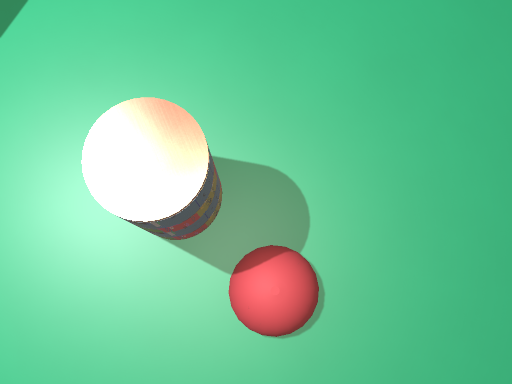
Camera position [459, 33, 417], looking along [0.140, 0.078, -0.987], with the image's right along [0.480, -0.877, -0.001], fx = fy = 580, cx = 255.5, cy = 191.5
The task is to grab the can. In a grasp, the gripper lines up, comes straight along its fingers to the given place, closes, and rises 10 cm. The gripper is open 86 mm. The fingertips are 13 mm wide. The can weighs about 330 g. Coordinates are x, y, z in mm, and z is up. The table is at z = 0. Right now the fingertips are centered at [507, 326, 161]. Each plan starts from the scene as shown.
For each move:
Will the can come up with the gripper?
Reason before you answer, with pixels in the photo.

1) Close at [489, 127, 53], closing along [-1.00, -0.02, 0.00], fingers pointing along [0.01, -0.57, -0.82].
Open fingertips: [116, 230] and [181, 113]
Their height above the table: 53 mm
Way in: clear.
The fingers overlap it by 45 mm from their tips.
Width at the pads: 63 mm
Once gripped, the pads press on it about 15° from head-on.
Weight: about 330 g
Center of mass: [163, 179]
The pads can hold that.
Answer: Yes

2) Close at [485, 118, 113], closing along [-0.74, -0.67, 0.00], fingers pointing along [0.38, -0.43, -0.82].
Open fingertips: [124, 89] and [156, 243]
Their height above the table: 113 mm
Way in: clear.
The fingers overlap it by 15 mm from their tips.
Width at the pads: 65 mm
Once gripped, the pads press on it head-on.
Weight: about 330 g
Center of mass: [163, 179]
The pads can hold that.
Answer: Yes
